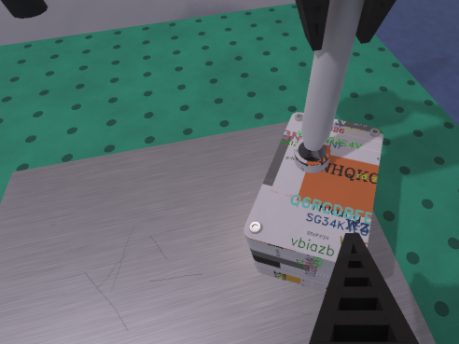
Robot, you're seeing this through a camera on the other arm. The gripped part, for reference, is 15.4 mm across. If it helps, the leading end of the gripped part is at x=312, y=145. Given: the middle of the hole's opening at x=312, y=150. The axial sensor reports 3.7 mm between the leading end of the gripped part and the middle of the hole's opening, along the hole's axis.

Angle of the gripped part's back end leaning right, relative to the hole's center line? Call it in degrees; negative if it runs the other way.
7

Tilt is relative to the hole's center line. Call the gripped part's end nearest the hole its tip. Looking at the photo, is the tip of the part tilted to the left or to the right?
To the left.

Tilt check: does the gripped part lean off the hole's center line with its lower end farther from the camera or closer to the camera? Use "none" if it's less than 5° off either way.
closer

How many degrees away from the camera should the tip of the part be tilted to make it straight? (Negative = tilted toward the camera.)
14°
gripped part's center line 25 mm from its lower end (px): x=321, y=104
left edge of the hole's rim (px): x=298, y=149
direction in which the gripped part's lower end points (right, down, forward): [-0.14, 0.76, 0.64]
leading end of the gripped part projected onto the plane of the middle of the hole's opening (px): x=312, y=150
